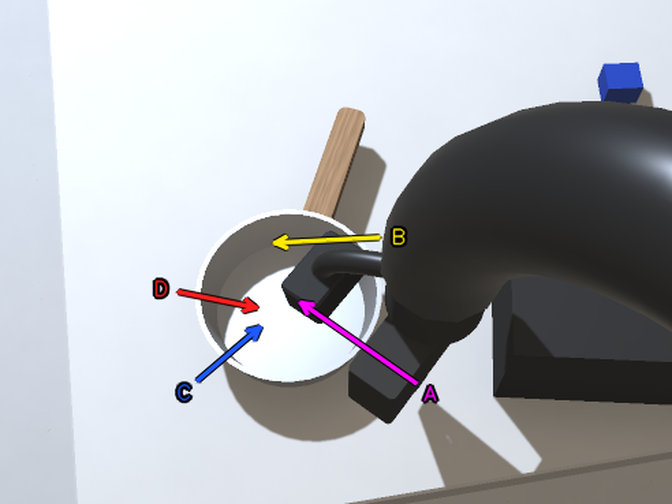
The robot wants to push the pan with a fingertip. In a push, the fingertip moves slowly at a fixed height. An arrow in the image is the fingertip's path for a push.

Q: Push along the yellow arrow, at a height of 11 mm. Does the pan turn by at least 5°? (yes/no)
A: yes
